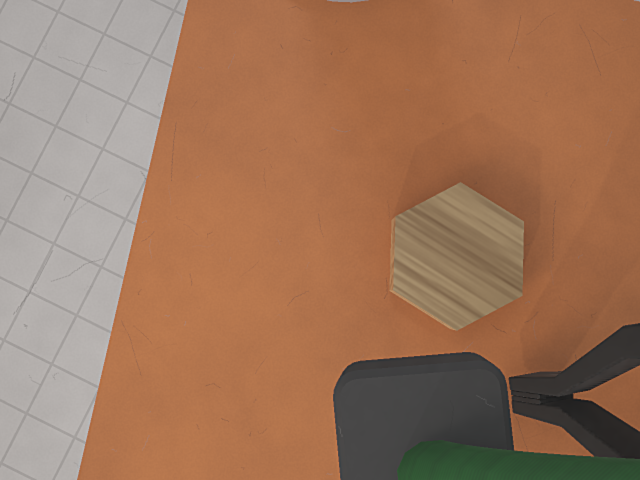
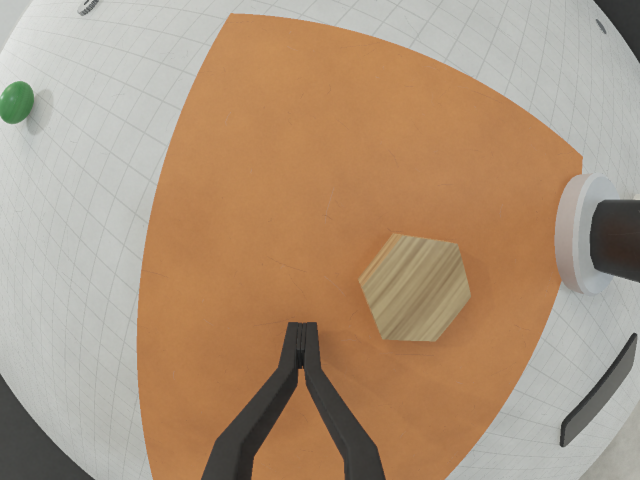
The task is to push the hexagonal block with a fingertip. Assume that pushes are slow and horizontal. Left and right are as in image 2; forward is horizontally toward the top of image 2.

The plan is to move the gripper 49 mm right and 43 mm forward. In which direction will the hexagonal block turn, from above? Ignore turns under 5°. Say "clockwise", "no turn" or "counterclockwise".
clockwise
